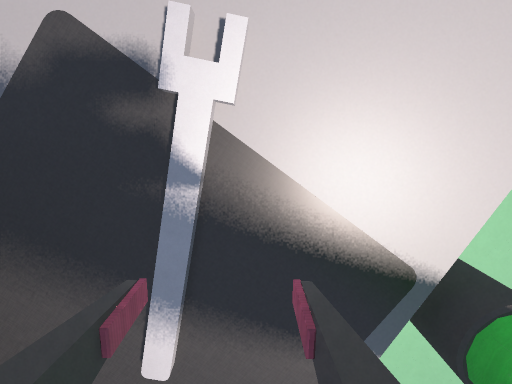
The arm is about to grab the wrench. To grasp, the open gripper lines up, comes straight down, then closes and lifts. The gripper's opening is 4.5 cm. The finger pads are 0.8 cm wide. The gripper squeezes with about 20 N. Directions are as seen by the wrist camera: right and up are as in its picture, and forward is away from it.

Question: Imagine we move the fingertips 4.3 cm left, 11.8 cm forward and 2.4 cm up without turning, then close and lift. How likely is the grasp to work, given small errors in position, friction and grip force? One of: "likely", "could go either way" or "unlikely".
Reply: could go either way
